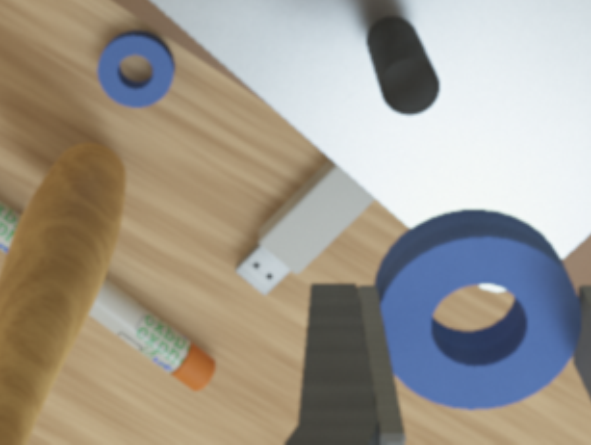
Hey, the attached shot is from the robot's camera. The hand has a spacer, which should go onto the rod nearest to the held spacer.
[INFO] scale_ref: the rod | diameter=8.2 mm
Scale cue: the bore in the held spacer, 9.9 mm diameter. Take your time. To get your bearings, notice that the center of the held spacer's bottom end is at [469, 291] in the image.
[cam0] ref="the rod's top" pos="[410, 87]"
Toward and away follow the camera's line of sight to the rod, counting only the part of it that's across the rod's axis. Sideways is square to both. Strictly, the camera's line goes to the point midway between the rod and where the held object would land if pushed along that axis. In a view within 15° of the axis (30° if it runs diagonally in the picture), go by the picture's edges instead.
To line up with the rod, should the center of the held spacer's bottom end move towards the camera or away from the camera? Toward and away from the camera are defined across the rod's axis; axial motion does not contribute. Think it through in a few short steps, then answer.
Leading end at [469, 291], rod at [410, 87]
Gap along the axis ≈ 30.0 mm
Pushed straight on, it lands at [427, 173]
Its miss has a component of 86.6 px away from the camera
Scale that way ≈ 6.86 px/mm
Offset = 86.6 / 6.86 = 12.6 mm
Final answer: Towards
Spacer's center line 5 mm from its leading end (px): [477, 320]
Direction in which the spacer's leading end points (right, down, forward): [0.02, -0.31, 0.95]
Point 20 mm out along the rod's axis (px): [433, 148]
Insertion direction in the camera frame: [0.00, -0.25, 0.97]
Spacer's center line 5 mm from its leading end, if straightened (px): [478, 317]
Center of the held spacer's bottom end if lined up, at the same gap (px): [448, 186]
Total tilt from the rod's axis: 4°
